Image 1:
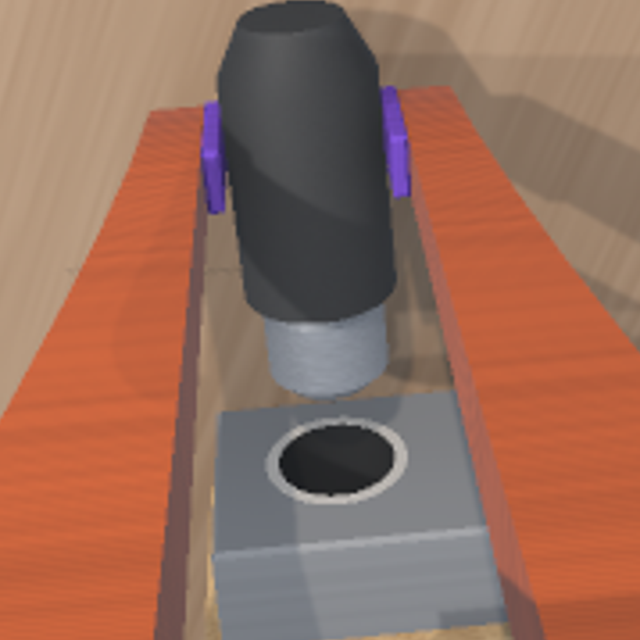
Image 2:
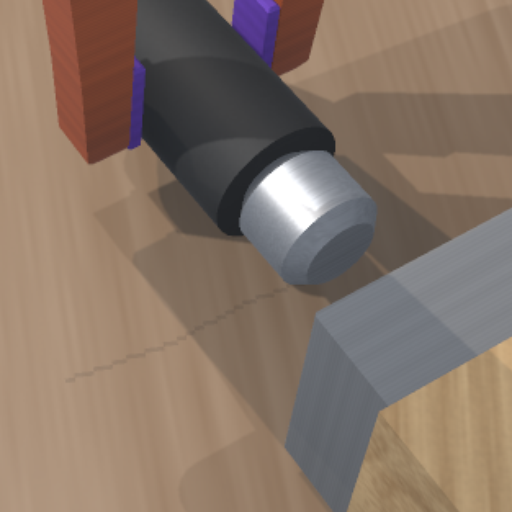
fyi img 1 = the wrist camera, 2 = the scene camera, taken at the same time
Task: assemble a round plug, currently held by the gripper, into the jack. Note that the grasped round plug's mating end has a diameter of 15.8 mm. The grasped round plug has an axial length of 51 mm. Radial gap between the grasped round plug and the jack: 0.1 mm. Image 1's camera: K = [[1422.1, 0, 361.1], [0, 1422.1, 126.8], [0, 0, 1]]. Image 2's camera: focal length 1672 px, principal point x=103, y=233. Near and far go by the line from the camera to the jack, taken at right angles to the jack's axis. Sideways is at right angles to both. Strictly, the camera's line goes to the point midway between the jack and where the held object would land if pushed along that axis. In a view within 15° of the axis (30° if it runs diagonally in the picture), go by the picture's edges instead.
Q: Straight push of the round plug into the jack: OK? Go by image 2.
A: Yes. It's lined up and straight, so push it straight in.
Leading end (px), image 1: x=330, y=377
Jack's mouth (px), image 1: x=337, y=459
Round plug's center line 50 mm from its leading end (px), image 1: x=291, y=20
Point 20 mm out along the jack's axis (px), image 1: x=326, y=333
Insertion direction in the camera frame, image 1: [0.06, 0.91, 0.40]
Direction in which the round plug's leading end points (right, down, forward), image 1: [0.09, 0.92, 0.38]
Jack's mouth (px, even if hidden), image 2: x=402, y=328
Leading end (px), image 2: x=340, y=254
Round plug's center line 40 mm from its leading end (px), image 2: x=167, y=61
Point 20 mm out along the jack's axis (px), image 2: x=309, y=218
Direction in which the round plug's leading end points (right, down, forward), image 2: [0.55, 0.68, -0.49]
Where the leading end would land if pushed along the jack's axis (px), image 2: x=402, y=328
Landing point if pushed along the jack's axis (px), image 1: x=337, y=459
